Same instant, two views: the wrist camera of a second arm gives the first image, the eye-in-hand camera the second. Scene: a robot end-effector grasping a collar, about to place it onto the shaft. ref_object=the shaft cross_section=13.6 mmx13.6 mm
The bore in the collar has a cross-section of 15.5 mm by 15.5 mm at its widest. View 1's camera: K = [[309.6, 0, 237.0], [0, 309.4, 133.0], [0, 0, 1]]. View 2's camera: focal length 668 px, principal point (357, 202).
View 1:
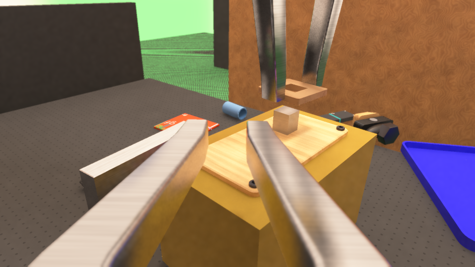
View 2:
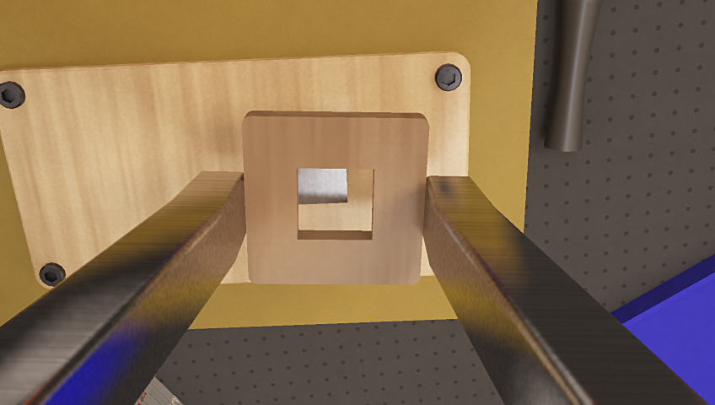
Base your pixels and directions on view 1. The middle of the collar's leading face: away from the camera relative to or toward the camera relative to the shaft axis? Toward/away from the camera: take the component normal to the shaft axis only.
Away
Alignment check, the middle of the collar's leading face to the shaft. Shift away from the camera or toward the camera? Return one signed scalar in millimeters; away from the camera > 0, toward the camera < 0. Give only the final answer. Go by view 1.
-3.5
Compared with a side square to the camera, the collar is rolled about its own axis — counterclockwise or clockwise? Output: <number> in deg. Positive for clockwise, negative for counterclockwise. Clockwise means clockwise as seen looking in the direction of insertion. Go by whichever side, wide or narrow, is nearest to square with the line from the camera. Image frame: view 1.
35
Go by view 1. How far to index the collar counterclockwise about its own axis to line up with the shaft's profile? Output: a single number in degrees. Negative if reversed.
3
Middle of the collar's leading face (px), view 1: (292, 94)
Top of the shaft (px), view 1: (286, 110)
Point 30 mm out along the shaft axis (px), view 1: (290, 70)
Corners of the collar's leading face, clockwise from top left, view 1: (257, 92), (287, 84), (327, 95), (297, 106)
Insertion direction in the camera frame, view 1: [-0.02, 0.90, 0.43]
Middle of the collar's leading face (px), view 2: (335, 196)
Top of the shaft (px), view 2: (316, 175)
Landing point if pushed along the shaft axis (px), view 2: (336, 177)
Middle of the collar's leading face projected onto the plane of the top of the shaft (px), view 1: (290, 108)
